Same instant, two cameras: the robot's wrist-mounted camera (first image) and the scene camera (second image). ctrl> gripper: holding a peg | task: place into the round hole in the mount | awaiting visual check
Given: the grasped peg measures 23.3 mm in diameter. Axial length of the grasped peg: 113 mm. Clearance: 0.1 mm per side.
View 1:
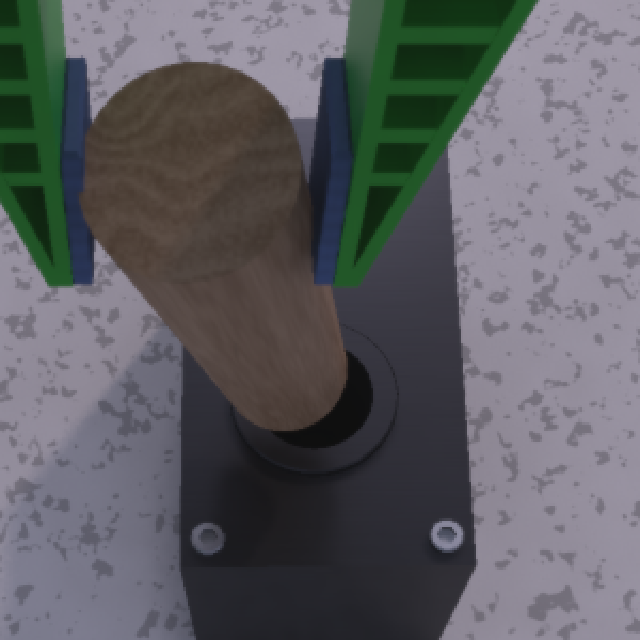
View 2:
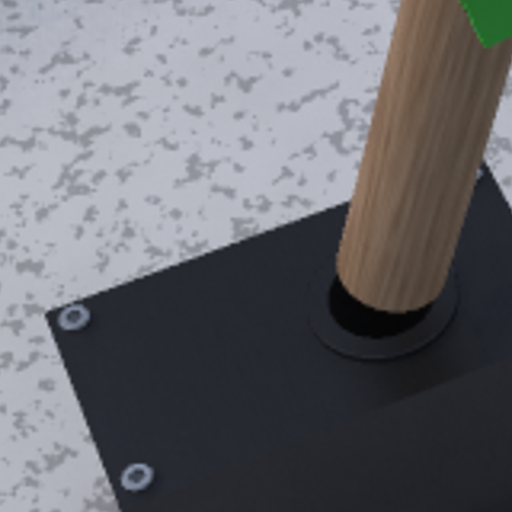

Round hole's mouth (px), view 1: [313, 394]
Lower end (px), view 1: [284, 369]
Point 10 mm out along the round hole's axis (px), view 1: [315, 372]
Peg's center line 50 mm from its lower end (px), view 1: [255, 309]
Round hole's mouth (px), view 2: [381, 294]
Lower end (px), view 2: [391, 267]
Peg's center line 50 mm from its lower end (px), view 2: [433, 118]
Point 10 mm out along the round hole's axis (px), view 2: [375, 267]
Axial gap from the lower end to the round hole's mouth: 15.9 mm
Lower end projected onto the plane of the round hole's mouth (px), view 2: [401, 311]
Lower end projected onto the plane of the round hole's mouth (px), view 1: [283, 404]

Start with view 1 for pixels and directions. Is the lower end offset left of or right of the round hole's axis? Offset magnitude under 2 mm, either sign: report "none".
Left

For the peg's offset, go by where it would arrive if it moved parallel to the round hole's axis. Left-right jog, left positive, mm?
-5.8 mm

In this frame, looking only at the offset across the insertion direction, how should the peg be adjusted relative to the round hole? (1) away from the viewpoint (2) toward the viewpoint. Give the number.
1

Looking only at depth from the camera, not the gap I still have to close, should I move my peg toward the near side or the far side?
Toward the far side.

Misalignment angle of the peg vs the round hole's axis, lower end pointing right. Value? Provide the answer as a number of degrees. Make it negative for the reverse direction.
5

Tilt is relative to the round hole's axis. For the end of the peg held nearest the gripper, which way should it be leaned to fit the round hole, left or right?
right

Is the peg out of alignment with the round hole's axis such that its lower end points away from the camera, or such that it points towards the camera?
Away

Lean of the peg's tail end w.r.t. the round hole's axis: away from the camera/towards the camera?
Towards
